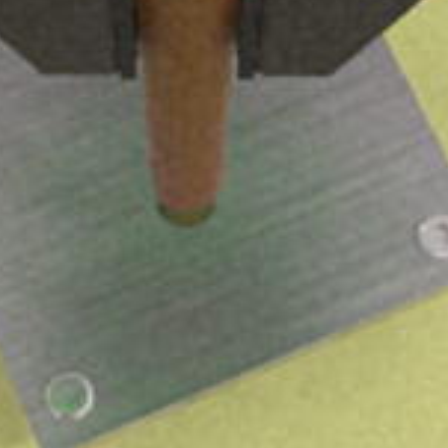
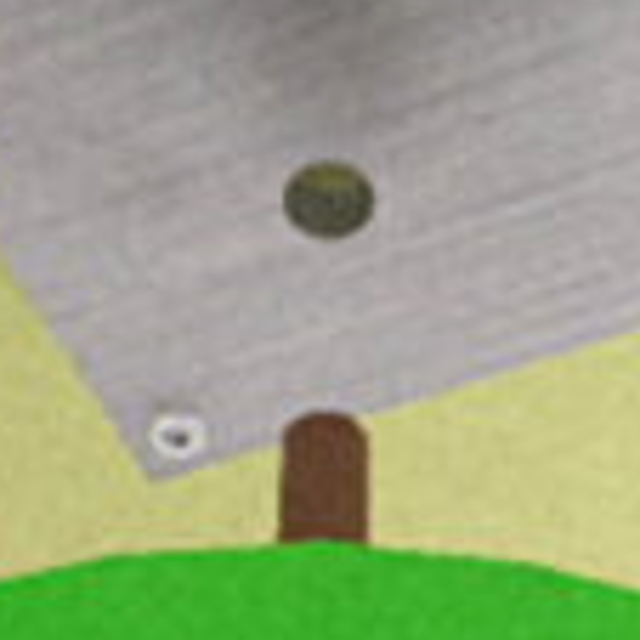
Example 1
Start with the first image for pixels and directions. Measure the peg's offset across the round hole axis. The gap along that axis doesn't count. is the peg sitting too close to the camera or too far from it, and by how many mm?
too close to the camera, 6 mm
